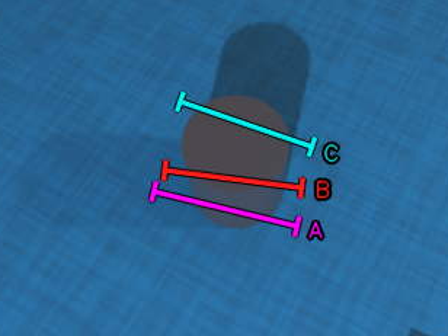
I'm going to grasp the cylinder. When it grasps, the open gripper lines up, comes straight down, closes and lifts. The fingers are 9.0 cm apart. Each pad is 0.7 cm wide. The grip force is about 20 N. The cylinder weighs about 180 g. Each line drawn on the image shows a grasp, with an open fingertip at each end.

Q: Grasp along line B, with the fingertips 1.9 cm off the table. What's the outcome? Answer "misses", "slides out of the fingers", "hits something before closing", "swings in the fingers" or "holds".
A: holds
